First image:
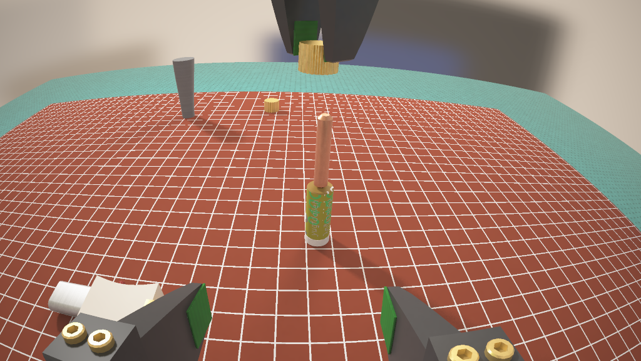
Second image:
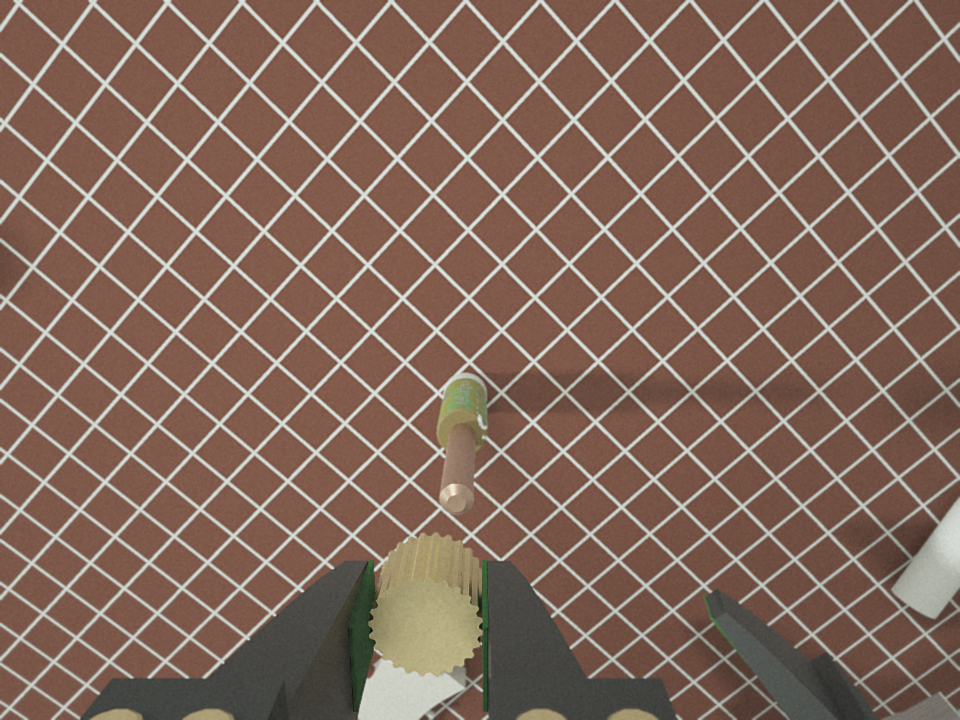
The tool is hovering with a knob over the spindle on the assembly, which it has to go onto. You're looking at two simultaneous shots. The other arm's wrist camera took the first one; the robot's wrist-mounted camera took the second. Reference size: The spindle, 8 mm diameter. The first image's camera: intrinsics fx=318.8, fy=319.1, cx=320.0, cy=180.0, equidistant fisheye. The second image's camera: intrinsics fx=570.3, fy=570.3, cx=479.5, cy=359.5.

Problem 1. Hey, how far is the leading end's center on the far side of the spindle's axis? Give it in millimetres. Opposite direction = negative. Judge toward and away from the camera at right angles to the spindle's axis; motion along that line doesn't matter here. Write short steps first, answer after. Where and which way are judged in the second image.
The second image: leading end at x=432, y=577, spindle at x=456, y=503
The first image: leading end at x=318, y=70, spindle at x=325, y=114
Let g be the gap along the axis, d the offset away from the second image's camera, and s the offset to the right in the second image
s ≈ -3.3 mm
In the second image it looks 14.2 mm out along the axis: 0.47 g + 0.88 d + 0.02 s = 14.2
In the first image it looks 21.4 mm out along the axis: 0.94 g - 0.24 d - 0.25 s = 21.4
Solving: g = 22.9 mm, d = 4.0 mm
Final answer: 4.0
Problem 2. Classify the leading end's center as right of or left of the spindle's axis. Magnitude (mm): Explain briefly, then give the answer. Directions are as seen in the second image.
Leading end at x=432, y=577, spindle at x=456, y=503
Gap along the axis ≈ 22.9 mm
Pushed straight on, it lands at x=440, y=517
Its miss has a component of 14.4 px left
Scale that way ≈ 4.34 px/mm
Offset = 14.4 / 4.34 = 3.3 mm
Final answer: Left, 3.3 mm
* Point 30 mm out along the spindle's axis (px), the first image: x=329, y=57
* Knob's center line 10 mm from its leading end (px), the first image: x=319, y=50
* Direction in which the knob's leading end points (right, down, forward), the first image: [-0.06, 0.85, 0.53]
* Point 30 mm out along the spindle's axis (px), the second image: x=449, y=585
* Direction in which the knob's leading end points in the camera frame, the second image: [0.00, -0.24, 0.97]
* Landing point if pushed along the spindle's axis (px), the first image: x=315, y=114
